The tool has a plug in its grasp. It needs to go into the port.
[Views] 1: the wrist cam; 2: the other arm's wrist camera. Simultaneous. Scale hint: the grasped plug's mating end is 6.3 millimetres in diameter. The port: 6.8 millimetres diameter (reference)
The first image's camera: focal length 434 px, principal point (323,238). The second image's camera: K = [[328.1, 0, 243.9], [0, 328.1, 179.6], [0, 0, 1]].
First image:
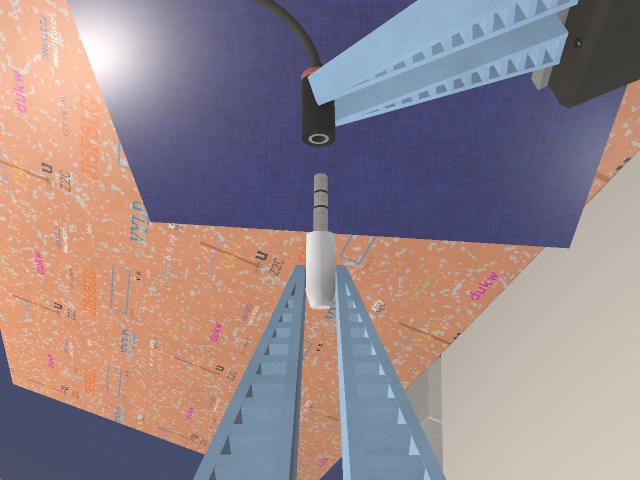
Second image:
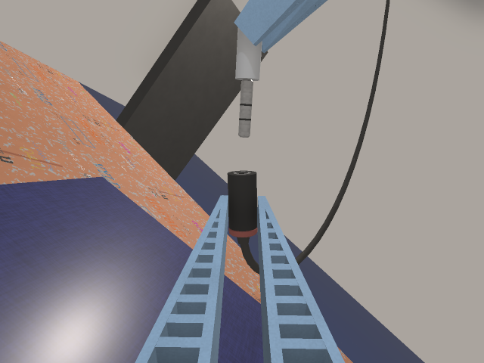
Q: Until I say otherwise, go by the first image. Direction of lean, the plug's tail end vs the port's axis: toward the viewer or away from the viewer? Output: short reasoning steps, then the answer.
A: If it were straight, the plug would be seen about 66° from end-on
It's seen about 62° from end-on
Its tail end leans 66 - 62 = 4° toward the viewer, so its leading end points away from the viewer
=> Toward
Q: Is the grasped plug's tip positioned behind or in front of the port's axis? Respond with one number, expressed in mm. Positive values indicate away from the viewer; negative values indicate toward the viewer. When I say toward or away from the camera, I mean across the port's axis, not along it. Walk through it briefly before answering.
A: The first image: leading end at (320,175), port at (318,138)
The second image: leading end at (244,137), port at (242,172)
Let g be the gap along the axis, d the offset away from the first image's camera, and s the offset to the right in the first image
s ≈ 0.7 mm
In the first image it looks 16.4 mm out along the axis: 0.88 g + 0.48 d = 16.4
In the second image it looks 1.4 mm across the axis (right is positive): -0.95 d - 0.31 s = 1.4
Solving: g = 19.6 mm, d = -1.7 mm
=> -1.7
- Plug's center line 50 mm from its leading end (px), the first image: (320,280)
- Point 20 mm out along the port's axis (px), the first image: (319,177)
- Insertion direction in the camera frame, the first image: [-0.02, -0.96, 0.27]
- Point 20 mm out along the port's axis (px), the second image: (241,136)
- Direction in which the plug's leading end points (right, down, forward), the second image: [-0.06, 0.98, 0.19]
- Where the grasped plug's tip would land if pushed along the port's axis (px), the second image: (244,173)
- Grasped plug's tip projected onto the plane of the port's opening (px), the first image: (320,137)
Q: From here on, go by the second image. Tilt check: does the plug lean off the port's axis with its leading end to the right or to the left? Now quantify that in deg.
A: Left, 4°
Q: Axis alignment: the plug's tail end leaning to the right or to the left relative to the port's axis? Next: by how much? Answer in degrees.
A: Right, 4°
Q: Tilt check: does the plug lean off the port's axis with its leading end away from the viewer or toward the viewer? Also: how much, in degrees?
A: 0°
